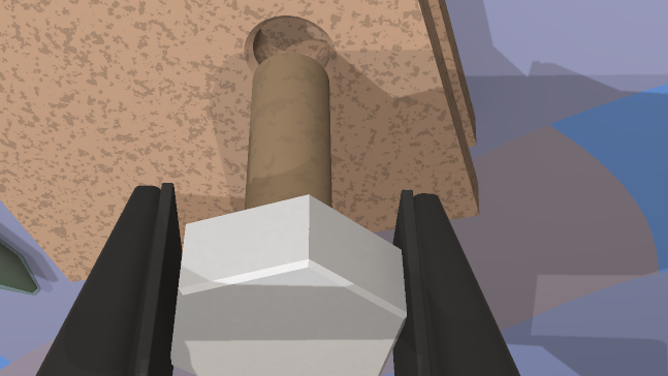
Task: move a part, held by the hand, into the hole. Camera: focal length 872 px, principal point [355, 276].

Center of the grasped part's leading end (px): [291, 84]
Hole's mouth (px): [290, 55]
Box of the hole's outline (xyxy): [251, 22, 329, 86]
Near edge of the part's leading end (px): [296, 53]
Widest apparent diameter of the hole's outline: 78 px
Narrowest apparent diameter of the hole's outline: 63 px
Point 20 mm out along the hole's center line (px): [272, 159]
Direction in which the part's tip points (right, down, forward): [-0.03, -0.78, 0.62]
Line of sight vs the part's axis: 39°
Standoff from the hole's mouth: 5.4 mm
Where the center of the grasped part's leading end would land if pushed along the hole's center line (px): [295, 58]

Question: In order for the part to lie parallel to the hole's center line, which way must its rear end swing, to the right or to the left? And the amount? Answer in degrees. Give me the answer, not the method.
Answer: Left, 5°

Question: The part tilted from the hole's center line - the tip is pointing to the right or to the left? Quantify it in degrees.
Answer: Left, 5°
